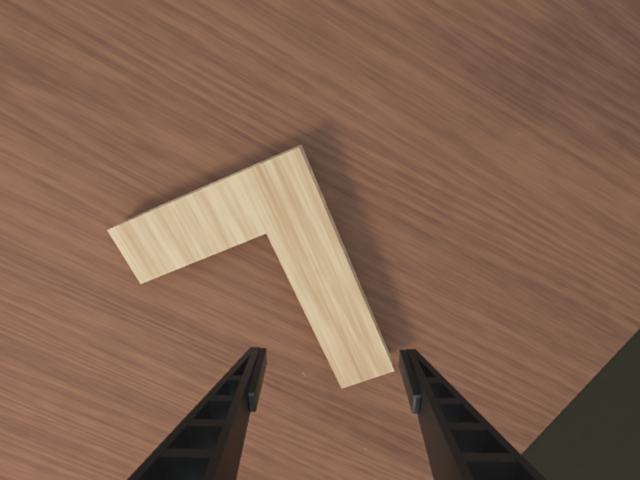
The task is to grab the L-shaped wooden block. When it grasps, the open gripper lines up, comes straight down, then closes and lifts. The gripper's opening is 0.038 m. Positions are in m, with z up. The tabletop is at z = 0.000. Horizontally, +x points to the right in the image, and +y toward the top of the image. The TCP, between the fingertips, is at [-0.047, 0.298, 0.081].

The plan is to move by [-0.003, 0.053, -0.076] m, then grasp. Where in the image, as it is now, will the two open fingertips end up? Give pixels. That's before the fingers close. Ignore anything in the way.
[279, 143] and [368, 144]

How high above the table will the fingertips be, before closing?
0.005 m

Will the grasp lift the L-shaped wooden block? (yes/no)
no

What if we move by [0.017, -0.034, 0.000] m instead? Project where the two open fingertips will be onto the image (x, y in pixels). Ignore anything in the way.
[326, 446] and [447, 448]

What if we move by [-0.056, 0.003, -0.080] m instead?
[175, 249] and [253, 250]

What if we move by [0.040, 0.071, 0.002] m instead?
[430, 89] and [602, 90]

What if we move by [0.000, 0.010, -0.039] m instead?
[280, 270] and [381, 271]

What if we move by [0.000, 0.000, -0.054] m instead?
[285, 277] and [375, 278]

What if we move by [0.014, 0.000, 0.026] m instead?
[311, 424] and [481, 427]

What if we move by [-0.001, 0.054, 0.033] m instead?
[214, 192] and [449, 194]

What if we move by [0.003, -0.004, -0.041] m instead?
[291, 300] and [388, 301]
